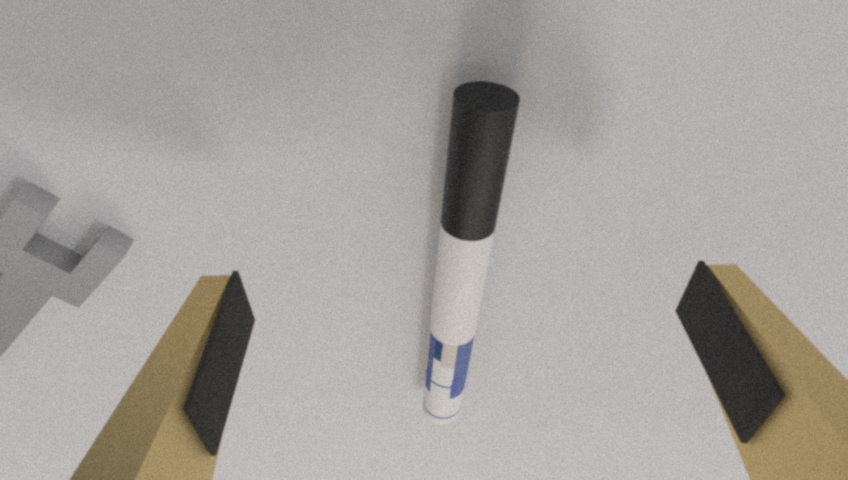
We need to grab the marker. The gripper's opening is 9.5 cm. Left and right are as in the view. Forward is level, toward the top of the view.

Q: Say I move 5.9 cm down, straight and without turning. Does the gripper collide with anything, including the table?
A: Yes
